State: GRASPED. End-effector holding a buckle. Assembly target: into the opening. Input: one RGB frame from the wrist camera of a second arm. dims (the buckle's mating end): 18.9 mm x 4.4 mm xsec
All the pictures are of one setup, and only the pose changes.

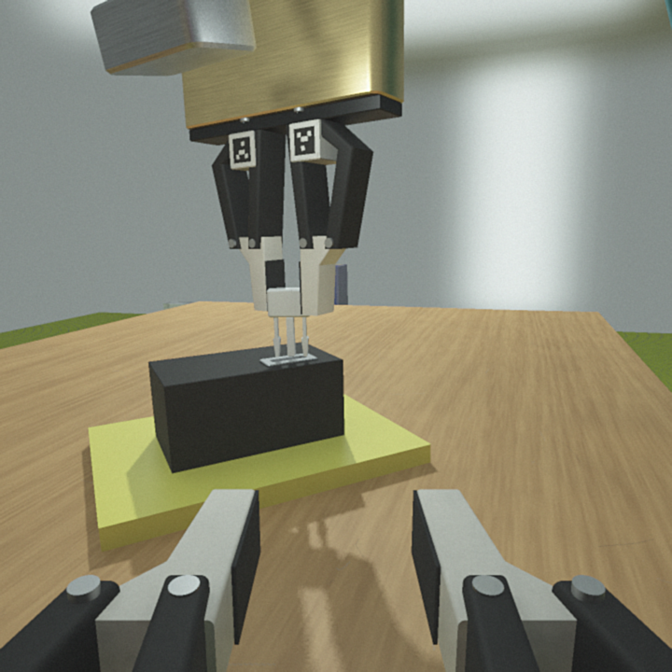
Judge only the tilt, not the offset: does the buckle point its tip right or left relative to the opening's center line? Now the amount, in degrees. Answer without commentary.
0°

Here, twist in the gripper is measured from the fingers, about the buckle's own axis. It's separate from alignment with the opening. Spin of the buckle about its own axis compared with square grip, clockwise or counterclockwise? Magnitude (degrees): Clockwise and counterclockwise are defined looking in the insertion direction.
counterclockwise, 31°

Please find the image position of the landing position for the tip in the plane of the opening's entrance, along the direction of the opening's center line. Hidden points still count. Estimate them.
(291, 359)

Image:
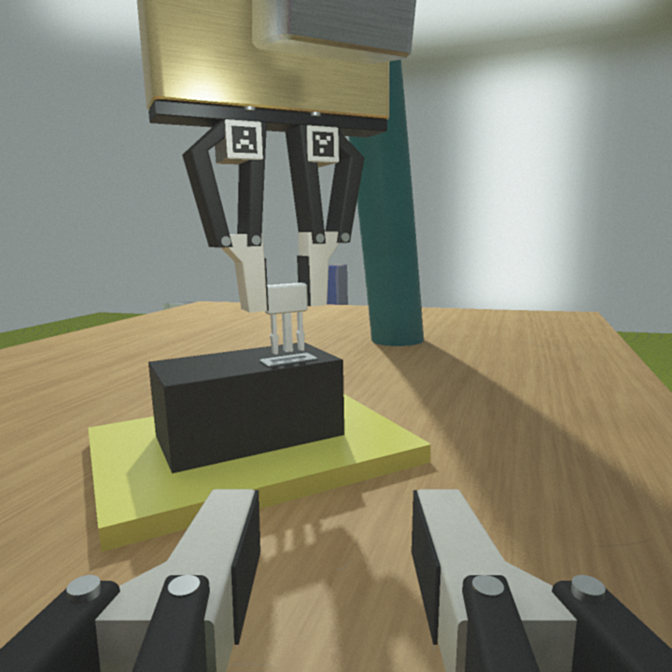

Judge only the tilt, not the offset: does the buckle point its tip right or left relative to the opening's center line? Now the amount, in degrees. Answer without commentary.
0°

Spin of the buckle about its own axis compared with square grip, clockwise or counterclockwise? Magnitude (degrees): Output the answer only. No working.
0°

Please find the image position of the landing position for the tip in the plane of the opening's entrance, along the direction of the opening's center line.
(288, 358)

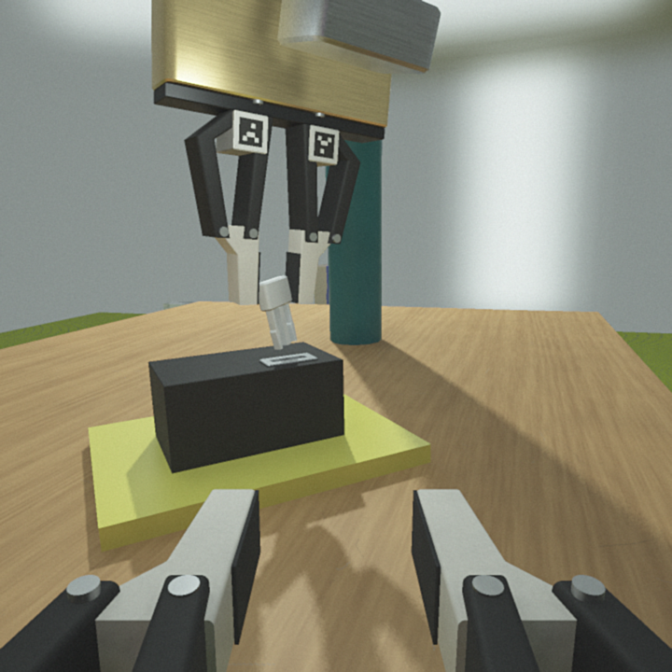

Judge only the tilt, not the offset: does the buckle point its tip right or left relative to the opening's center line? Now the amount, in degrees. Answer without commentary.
right, 10°

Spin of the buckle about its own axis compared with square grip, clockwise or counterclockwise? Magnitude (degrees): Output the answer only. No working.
counterclockwise, 29°

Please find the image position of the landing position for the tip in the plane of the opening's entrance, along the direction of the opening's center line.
(286, 357)

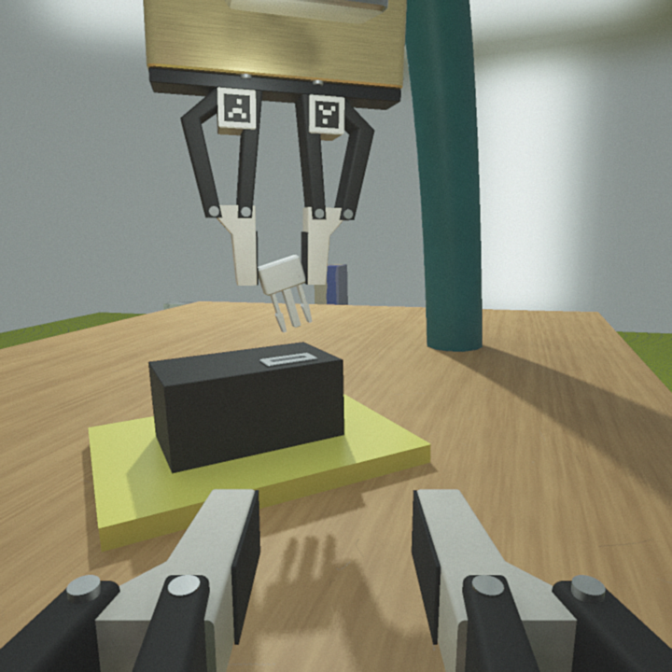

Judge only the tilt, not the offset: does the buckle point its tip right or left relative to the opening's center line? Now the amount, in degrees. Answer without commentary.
right, 14°

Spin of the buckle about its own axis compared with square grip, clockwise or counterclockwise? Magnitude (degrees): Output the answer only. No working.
counterclockwise, 10°

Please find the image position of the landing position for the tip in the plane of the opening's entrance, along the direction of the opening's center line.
(298, 358)

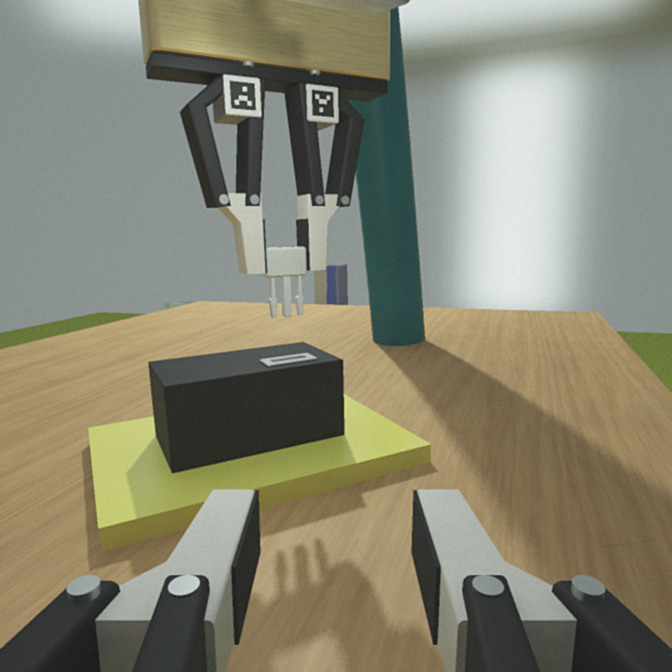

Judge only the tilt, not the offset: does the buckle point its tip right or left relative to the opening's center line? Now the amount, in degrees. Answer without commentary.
0°

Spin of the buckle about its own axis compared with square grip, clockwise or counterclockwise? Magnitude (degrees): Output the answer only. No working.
0°

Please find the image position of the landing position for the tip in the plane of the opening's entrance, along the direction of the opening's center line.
(288, 358)

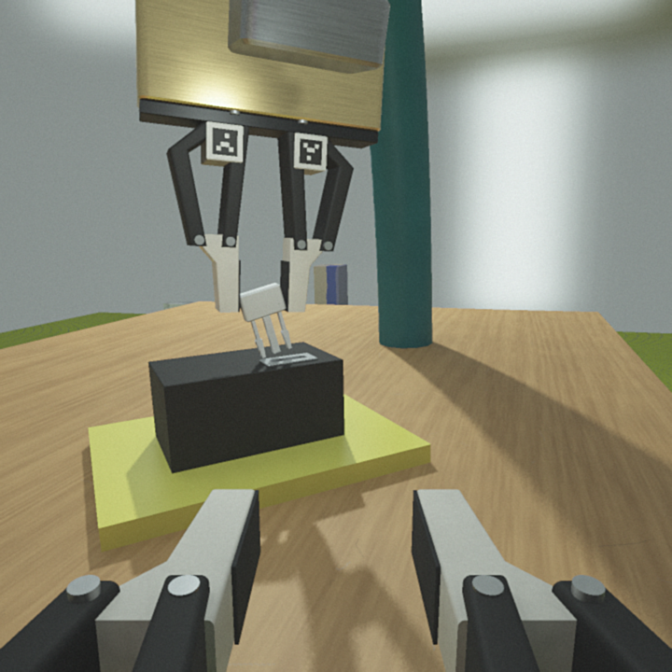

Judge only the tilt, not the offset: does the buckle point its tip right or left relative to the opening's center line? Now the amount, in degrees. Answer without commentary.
right, 13°

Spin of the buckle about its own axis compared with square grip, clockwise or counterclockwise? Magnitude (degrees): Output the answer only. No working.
0°

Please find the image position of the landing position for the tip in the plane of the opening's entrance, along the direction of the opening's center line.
(276, 357)

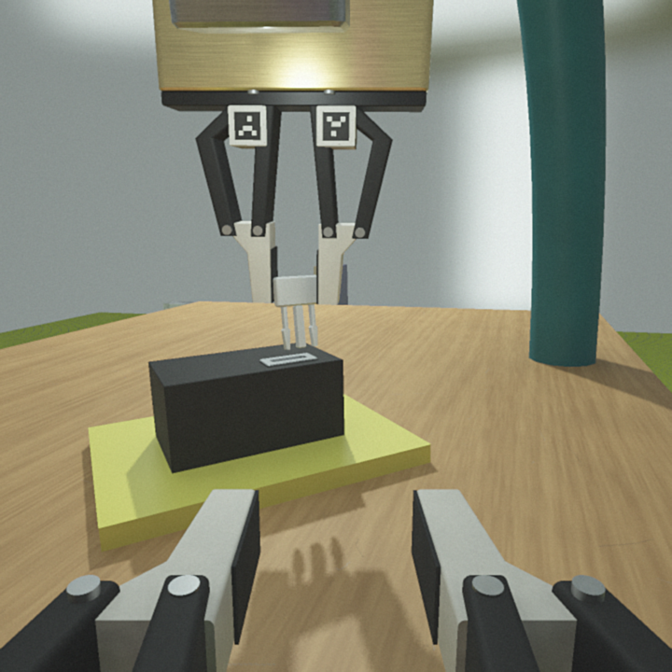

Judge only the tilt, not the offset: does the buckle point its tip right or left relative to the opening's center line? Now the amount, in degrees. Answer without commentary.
right, 3°

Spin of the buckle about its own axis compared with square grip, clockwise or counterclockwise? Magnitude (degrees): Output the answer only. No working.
counterclockwise, 31°

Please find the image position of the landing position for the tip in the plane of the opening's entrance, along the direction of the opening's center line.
(301, 365)

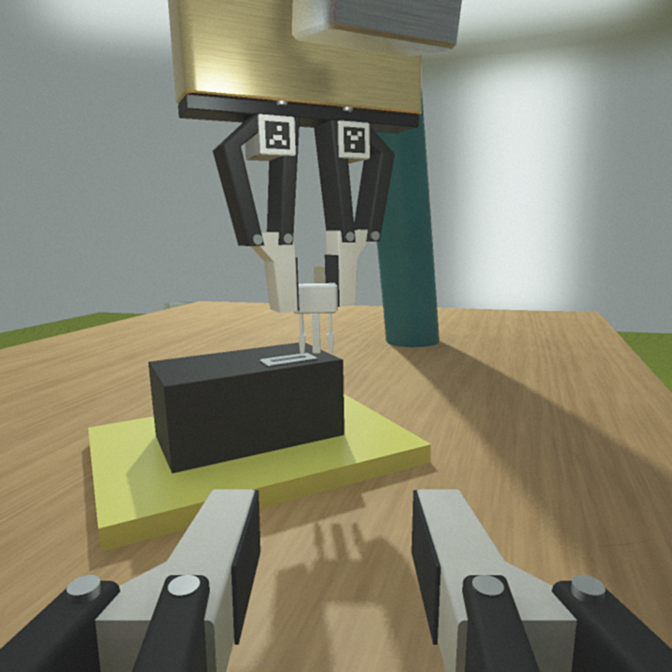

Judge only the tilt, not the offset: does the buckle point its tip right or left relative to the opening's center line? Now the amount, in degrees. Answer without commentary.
0°

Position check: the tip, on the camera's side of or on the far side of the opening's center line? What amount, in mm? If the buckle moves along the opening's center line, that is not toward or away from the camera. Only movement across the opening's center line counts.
camera's side, 8.0 mm

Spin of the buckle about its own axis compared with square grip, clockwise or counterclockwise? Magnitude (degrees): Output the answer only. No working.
clockwise, 30°

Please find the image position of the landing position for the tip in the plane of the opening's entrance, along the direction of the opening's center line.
(317, 361)
